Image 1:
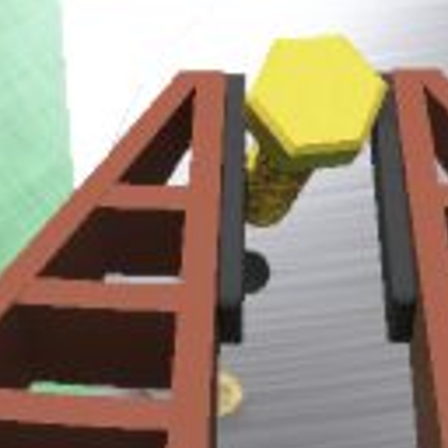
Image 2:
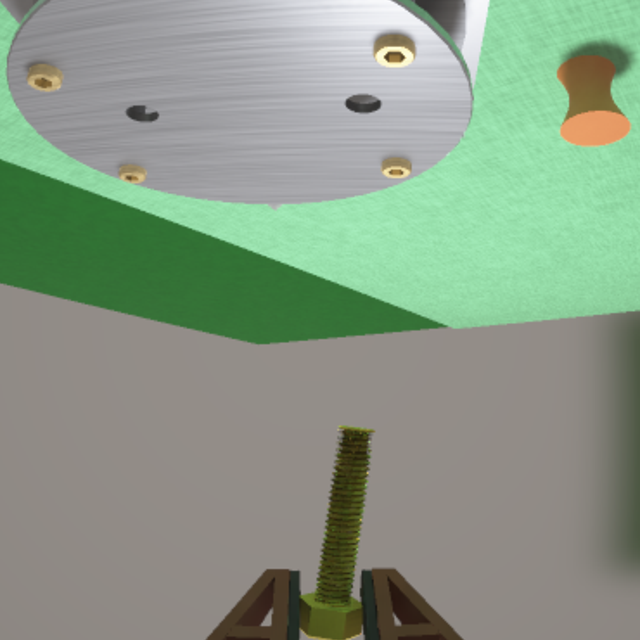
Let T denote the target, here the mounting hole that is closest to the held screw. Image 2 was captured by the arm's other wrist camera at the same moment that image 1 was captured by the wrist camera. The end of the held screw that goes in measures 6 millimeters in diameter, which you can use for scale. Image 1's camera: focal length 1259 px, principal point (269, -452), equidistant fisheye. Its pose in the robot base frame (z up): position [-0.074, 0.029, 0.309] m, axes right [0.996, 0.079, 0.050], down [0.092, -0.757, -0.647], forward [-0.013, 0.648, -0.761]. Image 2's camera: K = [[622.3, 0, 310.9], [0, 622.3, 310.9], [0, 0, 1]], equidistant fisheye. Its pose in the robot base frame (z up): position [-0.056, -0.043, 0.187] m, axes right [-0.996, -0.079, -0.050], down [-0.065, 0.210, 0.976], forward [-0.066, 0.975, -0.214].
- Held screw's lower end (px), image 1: (260, 200)
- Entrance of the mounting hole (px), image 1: (246, 271)
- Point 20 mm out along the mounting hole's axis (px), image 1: (251, 252)
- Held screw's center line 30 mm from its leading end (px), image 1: (310, 106)
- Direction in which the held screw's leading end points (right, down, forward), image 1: [-0.13, 0.69, 0.71]
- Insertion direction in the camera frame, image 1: [-0.05, 0.65, 0.76]
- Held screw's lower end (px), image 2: (356, 427)
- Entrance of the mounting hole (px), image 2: (363, 103)
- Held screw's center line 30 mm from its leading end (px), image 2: (330, 610)
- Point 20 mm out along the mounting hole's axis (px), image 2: (361, 205)
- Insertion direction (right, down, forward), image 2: [0.05, -0.98, 0.21]
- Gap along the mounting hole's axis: 56.9 mm
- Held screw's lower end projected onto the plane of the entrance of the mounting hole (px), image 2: (366, 103)
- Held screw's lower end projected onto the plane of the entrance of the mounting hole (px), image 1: (242, 272)

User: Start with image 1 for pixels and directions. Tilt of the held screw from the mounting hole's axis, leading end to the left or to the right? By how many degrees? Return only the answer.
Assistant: Left, 5°

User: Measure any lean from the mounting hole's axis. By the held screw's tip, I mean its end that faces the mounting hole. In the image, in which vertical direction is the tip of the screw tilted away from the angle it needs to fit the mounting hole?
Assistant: Down

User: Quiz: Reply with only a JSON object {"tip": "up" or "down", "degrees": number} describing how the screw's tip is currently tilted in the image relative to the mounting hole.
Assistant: {"tip": "down", "degrees": 4}

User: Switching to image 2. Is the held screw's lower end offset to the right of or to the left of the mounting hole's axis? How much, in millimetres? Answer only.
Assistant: Right, 0.6 mm

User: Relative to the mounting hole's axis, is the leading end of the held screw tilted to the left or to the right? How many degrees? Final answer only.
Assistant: Right, 5°

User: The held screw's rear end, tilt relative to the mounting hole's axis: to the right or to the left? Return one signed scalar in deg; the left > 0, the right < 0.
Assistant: 5
